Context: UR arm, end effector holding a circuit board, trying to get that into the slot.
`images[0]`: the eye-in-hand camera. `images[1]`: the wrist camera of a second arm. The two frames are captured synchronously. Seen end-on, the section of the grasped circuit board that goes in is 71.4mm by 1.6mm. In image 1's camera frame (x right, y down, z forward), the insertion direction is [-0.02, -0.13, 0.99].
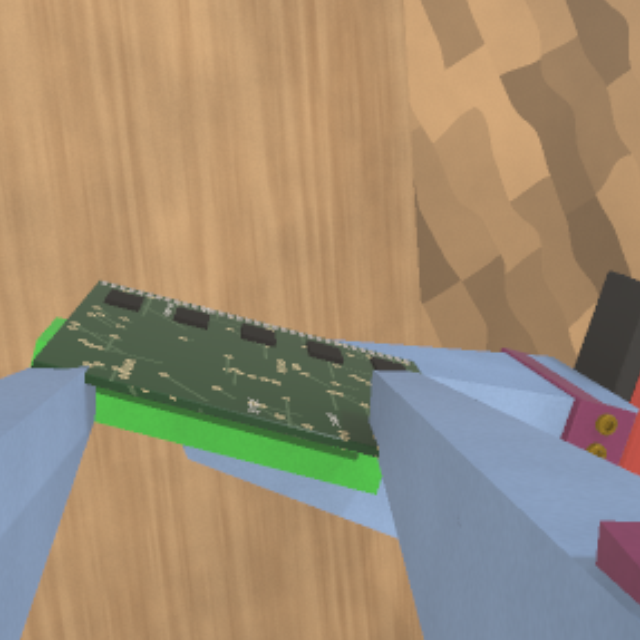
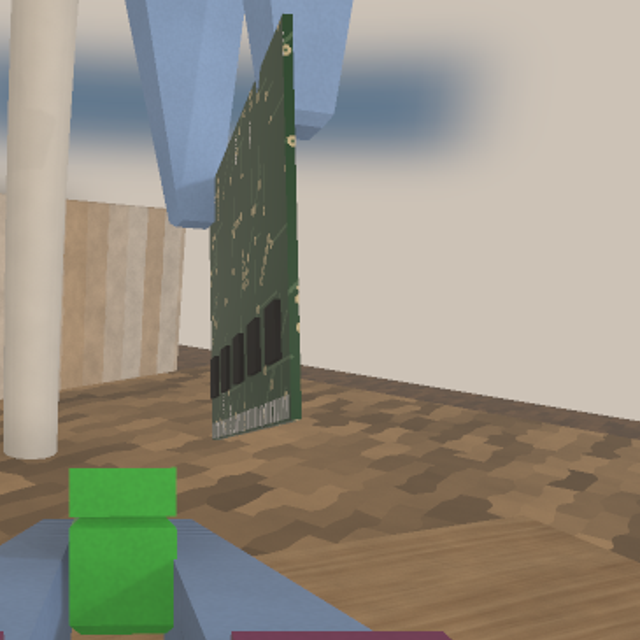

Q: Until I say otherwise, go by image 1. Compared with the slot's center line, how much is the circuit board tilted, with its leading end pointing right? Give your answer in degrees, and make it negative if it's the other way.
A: 0.0
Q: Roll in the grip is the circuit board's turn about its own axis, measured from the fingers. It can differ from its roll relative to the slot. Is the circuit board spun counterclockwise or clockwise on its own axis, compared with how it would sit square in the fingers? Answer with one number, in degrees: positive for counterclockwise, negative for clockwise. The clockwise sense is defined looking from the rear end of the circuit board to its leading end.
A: -12.8
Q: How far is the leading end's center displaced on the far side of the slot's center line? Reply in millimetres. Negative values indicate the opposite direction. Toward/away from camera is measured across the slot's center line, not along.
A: -24
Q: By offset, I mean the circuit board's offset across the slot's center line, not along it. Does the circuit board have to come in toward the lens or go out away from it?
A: out
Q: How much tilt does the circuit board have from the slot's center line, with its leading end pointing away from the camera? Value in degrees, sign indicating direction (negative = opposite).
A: 0.0
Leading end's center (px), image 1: [257, 324]
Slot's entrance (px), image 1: [209, 418]
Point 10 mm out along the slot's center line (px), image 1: [207, 433]
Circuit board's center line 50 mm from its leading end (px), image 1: [261, 395]
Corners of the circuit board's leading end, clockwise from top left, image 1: [106, 281], [407, 359], [405, 366], [104, 288]
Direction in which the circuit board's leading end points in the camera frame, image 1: [-0.02, -0.13, 0.99]
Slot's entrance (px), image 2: [115, 468]
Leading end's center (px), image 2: [246, 432]
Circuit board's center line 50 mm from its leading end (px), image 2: [241, 188]
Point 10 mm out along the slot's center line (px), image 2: [115, 419]
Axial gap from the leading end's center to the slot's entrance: 7 mm
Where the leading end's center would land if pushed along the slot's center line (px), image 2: [246, 468]
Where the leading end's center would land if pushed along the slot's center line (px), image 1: [256, 317]
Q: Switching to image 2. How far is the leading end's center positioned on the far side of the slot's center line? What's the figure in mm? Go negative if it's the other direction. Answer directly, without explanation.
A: -1
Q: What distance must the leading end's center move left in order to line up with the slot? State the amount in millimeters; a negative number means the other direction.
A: 26
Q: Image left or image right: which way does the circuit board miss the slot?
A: Image right
